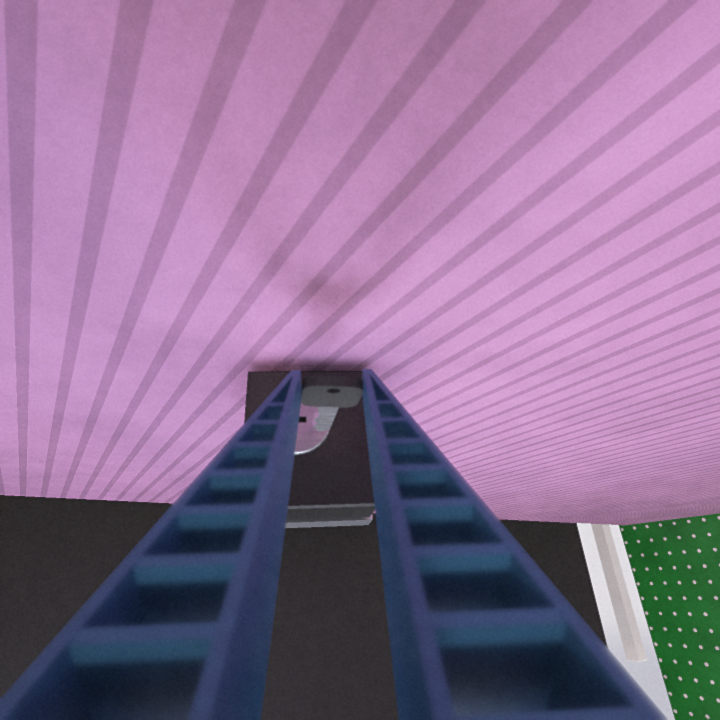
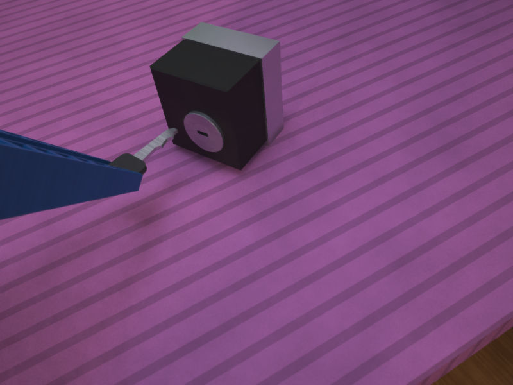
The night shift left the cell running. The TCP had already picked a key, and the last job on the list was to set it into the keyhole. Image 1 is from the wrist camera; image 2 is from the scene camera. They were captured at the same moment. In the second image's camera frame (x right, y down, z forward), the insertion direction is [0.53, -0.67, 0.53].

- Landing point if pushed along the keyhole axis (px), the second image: (187, 119)

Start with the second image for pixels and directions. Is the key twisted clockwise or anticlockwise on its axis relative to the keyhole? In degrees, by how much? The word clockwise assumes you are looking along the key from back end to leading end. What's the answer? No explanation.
Clockwise, 1 deg
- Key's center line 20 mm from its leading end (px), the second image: (150, 149)
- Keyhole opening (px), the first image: (296, 419)
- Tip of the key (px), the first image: (319, 428)
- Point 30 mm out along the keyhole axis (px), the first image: (293, 391)
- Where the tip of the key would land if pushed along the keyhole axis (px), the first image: (319, 436)
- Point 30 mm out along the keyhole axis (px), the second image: (170, 165)
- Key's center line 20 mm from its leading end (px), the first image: (324, 411)
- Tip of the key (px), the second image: (176, 130)

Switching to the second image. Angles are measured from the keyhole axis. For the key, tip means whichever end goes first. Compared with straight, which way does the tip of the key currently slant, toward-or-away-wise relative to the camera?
Toward the camera

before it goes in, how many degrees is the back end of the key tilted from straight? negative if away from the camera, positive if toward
-2°
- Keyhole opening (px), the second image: (202, 133)
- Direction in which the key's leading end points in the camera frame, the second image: [0.60, -0.61, 0.51]

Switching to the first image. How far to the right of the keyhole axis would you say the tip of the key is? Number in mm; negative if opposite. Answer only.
9

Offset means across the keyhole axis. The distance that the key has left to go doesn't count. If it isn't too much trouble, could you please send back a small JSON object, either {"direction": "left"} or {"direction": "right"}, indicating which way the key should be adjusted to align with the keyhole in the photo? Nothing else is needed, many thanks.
{"direction": "left"}
